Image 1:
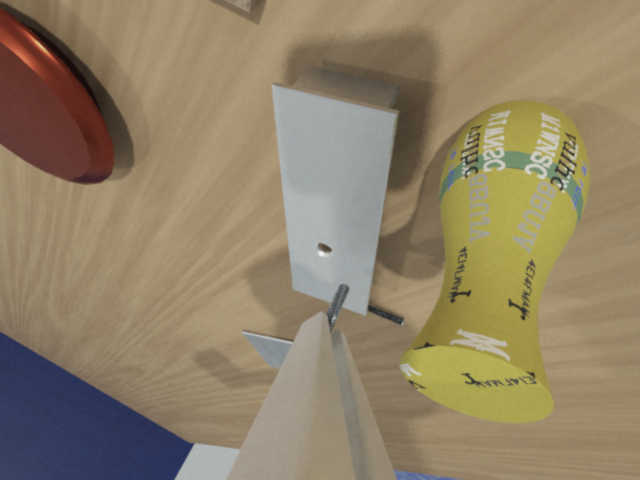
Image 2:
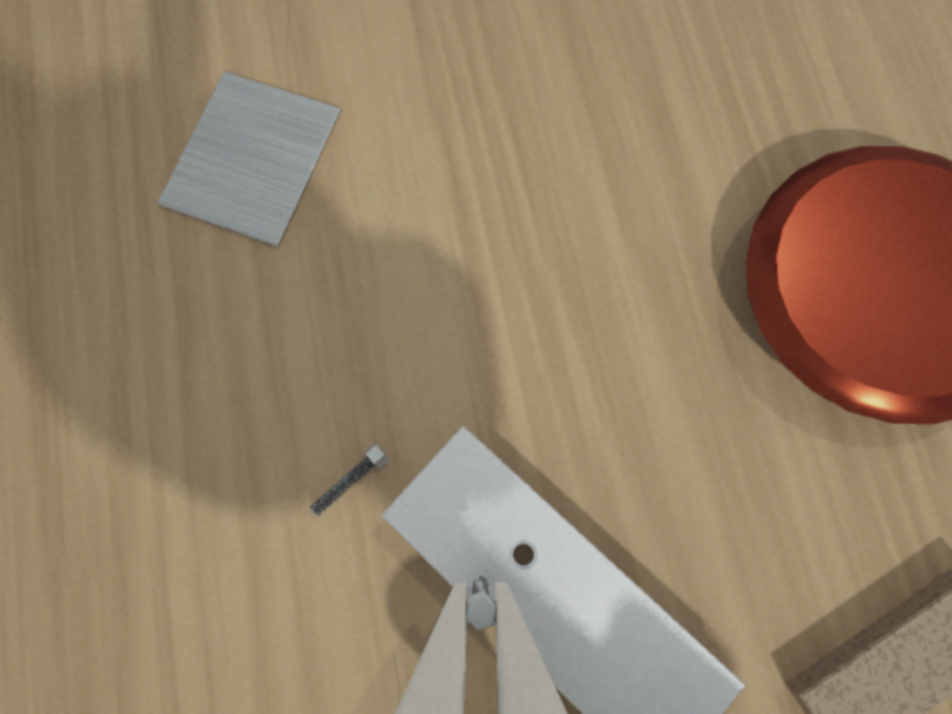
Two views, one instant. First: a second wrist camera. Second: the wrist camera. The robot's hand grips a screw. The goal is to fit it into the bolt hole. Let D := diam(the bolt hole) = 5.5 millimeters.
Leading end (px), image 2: [480, 584]
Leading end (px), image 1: [344, 287]
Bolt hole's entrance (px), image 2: [523, 555]
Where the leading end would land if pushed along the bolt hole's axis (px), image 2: [482, 578]
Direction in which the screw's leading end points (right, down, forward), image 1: [0.37, -0.66, 0.65]
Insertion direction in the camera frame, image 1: [0.38, -0.71, 0.59]
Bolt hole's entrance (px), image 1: [323, 250]

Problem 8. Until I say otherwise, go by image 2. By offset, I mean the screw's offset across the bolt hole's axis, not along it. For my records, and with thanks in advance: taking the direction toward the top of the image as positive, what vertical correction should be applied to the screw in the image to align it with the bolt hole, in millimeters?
+5.8 mm

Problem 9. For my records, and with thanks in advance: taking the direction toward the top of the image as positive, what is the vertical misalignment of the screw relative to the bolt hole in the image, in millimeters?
-5.8 mm
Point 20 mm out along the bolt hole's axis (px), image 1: [299, 296]

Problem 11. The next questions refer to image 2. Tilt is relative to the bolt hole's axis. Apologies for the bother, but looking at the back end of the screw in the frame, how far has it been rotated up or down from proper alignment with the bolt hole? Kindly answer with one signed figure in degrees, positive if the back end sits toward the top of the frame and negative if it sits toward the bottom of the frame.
-4°

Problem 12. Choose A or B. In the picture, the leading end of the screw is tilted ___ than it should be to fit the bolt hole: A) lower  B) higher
B
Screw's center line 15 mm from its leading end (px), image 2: [480, 600]
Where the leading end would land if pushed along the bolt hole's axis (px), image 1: [353, 266]
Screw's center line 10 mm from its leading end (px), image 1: [334, 310]

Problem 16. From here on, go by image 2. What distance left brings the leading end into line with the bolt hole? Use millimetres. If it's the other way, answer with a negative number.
-10.4
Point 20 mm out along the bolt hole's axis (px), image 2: [524, 565]

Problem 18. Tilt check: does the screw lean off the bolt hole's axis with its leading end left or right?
Left
